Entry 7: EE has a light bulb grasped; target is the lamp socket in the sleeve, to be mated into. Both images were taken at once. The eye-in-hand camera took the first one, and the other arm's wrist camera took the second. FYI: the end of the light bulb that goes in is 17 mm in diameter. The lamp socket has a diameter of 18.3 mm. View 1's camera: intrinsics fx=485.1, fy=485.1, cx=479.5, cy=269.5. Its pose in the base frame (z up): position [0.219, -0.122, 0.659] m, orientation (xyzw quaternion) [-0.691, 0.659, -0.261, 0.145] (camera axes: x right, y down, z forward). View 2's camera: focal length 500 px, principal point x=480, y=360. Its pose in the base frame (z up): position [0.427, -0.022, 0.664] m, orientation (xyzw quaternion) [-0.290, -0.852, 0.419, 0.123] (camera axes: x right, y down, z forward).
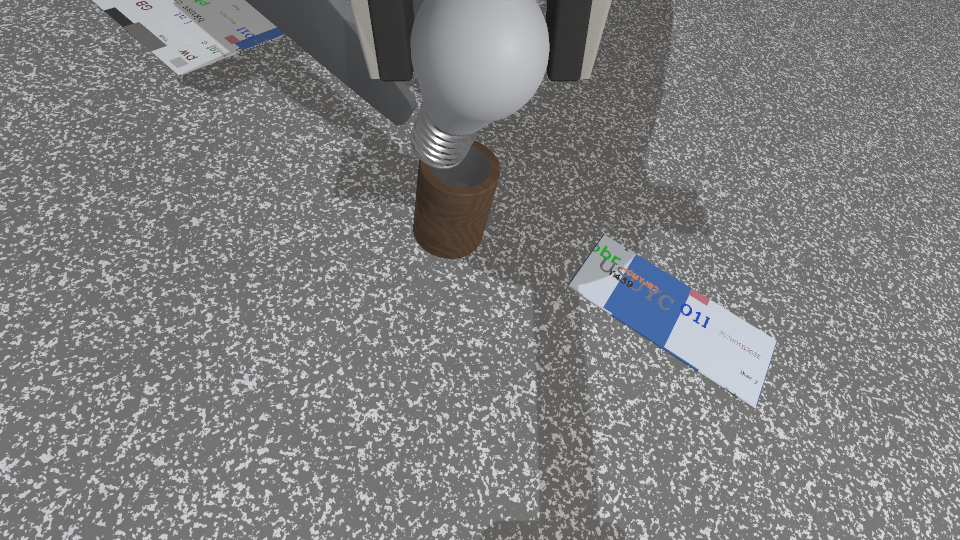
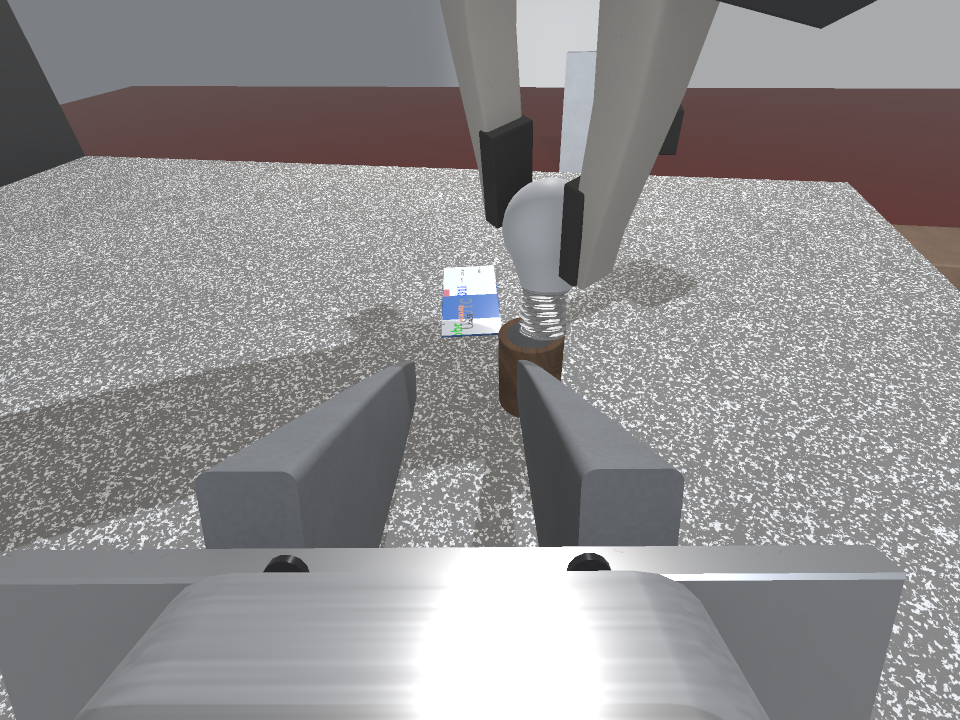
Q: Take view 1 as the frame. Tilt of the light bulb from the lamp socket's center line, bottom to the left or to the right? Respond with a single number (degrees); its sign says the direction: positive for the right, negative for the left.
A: -11
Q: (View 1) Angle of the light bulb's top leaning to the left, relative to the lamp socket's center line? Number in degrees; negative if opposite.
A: -11
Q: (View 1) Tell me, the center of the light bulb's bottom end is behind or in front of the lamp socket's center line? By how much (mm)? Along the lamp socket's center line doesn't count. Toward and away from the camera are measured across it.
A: Behind, 1 mm
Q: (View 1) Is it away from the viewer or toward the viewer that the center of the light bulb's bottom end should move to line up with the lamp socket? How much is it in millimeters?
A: Toward, 1 mm
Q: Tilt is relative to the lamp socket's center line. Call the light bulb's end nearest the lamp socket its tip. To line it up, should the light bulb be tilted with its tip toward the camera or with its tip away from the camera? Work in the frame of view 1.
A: Tilt it 10° with its tip toward the camera.
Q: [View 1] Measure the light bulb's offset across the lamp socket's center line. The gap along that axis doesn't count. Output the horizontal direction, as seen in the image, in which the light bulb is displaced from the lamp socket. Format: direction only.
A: left
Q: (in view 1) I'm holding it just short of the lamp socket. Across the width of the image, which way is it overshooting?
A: To the left.
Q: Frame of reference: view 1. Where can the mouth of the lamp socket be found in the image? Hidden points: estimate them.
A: x=460, y=164
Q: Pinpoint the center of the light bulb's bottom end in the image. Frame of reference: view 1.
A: x=438, y=145
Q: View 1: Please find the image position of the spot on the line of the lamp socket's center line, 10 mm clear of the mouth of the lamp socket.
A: x=465, y=138
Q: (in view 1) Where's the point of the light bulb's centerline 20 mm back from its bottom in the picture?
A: x=458, y=99
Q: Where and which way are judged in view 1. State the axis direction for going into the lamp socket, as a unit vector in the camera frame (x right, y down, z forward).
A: [-0.17, 0.54, 0.82]
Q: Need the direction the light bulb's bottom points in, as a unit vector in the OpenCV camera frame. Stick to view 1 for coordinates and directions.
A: [-0.33, 0.36, 0.87]
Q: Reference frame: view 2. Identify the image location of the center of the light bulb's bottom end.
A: x=542, y=332
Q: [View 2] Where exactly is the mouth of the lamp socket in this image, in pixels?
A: x=531, y=333
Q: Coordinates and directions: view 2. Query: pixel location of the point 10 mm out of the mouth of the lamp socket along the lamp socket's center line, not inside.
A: x=532, y=310
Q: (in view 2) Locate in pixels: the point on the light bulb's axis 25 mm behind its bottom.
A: x=547, y=262
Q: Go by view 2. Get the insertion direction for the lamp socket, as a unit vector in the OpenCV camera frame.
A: [0.03, 0.78, 0.62]
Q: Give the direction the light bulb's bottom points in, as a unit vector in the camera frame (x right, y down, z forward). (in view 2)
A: [-0.01, 0.91, 0.41]
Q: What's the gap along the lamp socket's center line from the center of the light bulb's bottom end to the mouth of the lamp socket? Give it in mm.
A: 5 mm
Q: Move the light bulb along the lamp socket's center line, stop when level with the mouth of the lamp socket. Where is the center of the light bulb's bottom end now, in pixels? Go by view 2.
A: x=542, y=344
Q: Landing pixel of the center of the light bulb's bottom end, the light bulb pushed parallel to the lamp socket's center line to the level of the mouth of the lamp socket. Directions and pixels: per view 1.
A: x=436, y=158
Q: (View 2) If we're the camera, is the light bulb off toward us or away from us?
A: toward us
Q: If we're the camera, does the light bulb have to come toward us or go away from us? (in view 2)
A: away from us
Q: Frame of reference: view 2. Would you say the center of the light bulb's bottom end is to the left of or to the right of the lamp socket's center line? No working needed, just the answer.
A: Right
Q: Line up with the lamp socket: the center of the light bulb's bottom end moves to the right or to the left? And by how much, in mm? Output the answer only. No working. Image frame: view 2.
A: Left, 4 mm
